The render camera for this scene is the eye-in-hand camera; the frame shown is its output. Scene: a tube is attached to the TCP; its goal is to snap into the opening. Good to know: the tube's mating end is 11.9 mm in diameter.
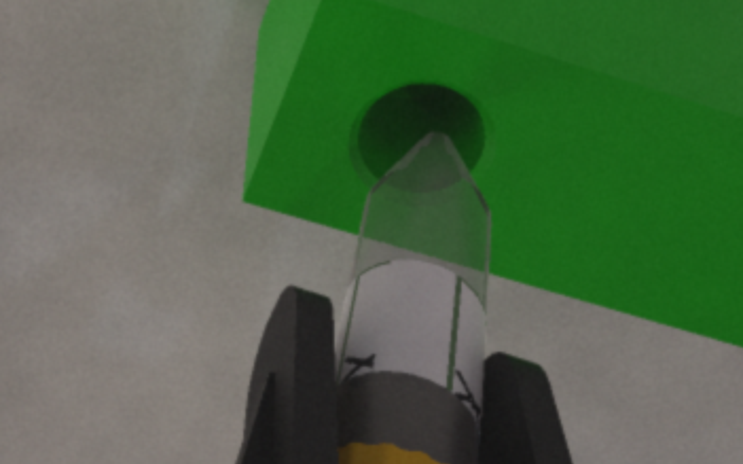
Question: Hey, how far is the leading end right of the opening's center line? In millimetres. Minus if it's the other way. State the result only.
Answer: 2
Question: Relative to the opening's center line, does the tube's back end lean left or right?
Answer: Left
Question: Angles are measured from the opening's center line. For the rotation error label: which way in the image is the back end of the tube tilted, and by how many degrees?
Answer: Left, 11.1°
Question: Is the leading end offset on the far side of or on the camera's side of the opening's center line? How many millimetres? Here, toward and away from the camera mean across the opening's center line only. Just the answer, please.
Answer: Camera's side, 3 mm
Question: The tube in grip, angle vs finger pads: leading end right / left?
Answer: Right
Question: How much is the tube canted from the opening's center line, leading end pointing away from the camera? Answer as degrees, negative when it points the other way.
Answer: -3.5
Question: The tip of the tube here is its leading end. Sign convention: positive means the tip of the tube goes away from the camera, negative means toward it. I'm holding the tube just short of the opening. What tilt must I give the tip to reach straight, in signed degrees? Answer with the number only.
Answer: 3.5
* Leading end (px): (437, 143)
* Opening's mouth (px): (422, 144)
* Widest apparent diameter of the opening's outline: 129 px
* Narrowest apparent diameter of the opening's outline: 109 px
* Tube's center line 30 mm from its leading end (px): (405, 388)
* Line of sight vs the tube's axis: 39.0 degrees
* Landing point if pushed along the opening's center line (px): (433, 121)
